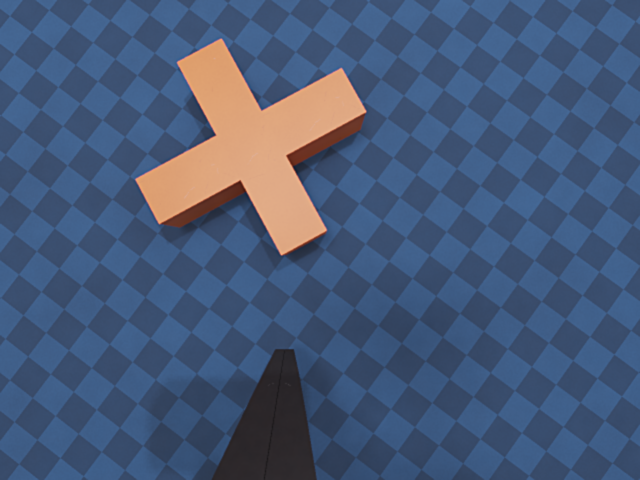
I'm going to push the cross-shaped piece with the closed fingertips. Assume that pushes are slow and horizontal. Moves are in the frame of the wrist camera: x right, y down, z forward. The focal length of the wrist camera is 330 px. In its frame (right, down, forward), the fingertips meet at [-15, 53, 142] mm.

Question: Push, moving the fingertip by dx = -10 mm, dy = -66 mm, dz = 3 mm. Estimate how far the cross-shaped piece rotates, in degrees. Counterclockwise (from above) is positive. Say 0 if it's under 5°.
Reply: 10
